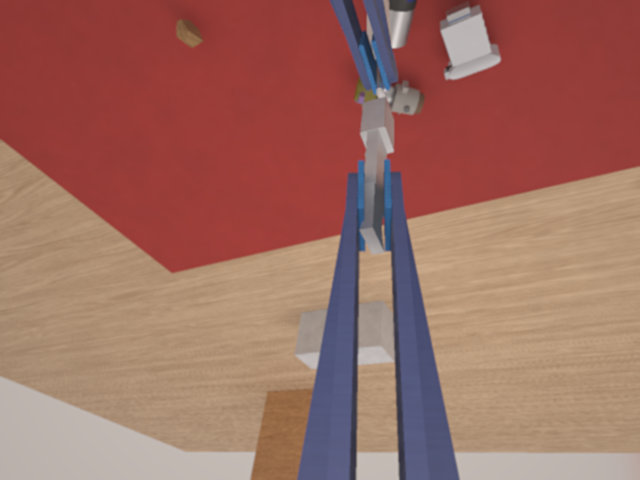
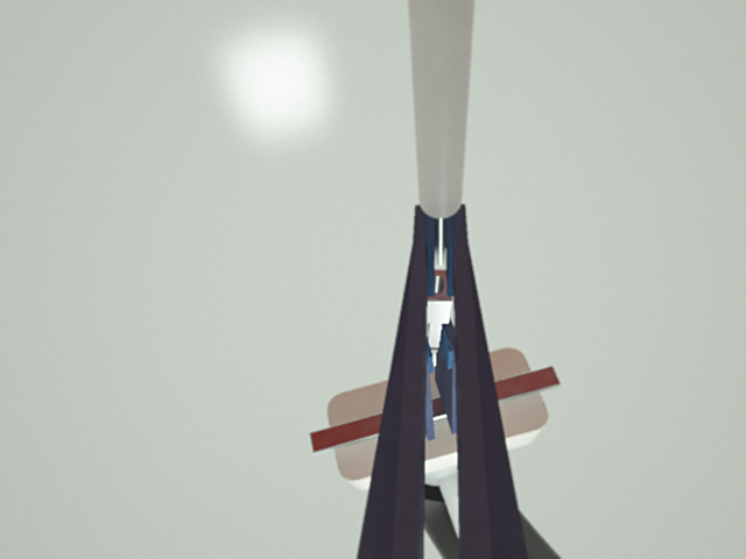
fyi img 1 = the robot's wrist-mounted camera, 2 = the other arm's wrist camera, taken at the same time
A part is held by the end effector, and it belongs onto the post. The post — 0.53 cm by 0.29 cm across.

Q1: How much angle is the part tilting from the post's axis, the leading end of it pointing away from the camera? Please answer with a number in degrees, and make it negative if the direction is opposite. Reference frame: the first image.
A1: -1.2
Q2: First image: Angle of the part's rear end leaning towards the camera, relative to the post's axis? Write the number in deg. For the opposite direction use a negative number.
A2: -1.2
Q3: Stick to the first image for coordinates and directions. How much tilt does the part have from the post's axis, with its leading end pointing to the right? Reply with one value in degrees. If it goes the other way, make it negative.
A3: 2.5
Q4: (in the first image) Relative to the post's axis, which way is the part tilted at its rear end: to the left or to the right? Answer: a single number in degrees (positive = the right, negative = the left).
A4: -2.5
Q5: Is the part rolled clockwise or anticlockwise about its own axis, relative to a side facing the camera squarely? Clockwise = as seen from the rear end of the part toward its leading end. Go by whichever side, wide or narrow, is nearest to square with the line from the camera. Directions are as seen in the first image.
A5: Anticlockwise
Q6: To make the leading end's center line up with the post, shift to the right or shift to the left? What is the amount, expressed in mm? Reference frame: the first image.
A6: Right, 0.8 mm
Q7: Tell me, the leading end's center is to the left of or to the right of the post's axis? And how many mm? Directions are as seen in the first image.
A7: Left, 0.8 mm
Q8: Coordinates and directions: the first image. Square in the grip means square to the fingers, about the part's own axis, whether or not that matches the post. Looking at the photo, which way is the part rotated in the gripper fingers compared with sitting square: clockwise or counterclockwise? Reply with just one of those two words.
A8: counterclockwise
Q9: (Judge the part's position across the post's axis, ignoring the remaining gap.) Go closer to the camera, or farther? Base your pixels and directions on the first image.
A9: Farther.
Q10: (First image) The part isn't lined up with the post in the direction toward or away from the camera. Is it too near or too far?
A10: Too near
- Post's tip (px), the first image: (380,95)
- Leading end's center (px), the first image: (378,111)
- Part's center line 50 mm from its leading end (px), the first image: (373,223)
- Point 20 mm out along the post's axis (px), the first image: (381,129)
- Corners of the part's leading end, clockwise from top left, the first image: (362,102), (386,95), (394,121), (371,126)
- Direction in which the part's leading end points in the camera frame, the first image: [0.10, -0.79, 0.61]
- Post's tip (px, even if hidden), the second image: (440,258)
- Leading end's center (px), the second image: (438,284)
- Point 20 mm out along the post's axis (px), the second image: (439,291)
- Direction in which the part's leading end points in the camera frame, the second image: [-0.05, -0.47, -0.88]
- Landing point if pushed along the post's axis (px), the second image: (438,263)
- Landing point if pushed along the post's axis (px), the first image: (378,91)
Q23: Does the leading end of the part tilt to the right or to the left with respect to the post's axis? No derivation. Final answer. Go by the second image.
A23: Right
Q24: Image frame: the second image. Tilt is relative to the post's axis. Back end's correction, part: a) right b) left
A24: a
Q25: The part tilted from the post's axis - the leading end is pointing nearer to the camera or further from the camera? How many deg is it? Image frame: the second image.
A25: Nearer, 0.5 degrees
